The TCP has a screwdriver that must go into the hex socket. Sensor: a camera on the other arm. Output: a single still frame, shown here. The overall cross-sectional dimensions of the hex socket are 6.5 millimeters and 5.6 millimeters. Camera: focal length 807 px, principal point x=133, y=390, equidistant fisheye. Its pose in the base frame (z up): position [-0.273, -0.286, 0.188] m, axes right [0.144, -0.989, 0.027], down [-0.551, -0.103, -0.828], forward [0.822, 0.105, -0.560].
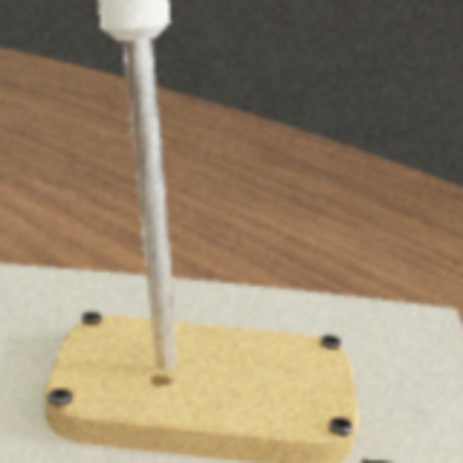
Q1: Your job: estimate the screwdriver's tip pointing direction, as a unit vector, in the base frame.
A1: [0.00, -0.12, -0.99]
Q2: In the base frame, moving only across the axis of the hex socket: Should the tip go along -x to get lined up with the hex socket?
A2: yes
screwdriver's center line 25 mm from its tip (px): x=158, y=276
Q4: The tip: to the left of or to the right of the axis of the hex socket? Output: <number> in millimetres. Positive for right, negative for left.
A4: +1.6
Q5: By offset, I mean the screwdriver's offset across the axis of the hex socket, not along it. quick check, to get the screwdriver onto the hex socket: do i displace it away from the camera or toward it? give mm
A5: toward the camera, 3.7 mm
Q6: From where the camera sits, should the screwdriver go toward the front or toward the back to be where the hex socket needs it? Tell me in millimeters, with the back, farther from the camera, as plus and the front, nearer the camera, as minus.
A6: -3.7 mm
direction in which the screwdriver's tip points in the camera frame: [0.09, 0.83, 0.54]
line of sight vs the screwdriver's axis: 59°
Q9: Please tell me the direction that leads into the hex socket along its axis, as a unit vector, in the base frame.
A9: [0.00, 0.00, -1.00]
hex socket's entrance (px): x=159, y=379
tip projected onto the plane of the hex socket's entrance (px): x=166, y=372
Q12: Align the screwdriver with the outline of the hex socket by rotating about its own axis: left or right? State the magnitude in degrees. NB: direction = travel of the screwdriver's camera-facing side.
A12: Can't tell exactly from this view: probably between 8° left and 44° right. I'd look again from closer, or from another side.
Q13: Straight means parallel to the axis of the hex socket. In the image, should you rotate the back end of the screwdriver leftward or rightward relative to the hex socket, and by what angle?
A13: Rightward, 7°
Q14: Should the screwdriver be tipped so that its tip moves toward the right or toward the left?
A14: Its tip should move toward the left.
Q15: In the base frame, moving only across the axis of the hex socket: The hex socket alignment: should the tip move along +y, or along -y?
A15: +y
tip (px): x=166, y=365
